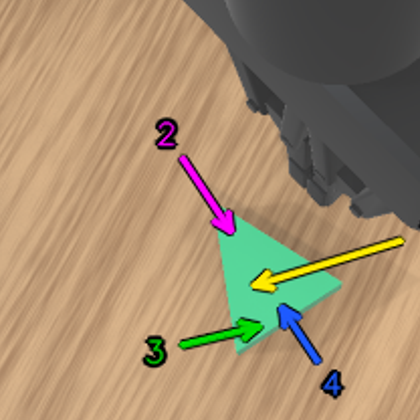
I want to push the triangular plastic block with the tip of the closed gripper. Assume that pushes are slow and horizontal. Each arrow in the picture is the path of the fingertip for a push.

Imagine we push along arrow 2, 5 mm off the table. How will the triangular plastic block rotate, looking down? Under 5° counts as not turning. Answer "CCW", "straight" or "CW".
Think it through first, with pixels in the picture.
The push goes from (182, 158) to (230, 230).
In the picture, it goes mostly down.
The center of mass is at (264, 281).
The push's line passes through the center of mass.
Pushing down, through the center of mass, slides it with almost no turn.
Answer: straight
